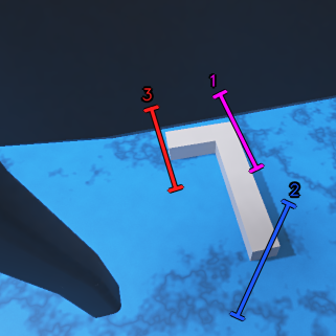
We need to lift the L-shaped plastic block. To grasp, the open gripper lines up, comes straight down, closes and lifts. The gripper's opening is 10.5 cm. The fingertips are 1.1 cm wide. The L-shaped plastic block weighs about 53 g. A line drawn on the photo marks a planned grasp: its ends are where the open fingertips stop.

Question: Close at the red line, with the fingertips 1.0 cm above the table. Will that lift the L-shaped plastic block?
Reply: No.
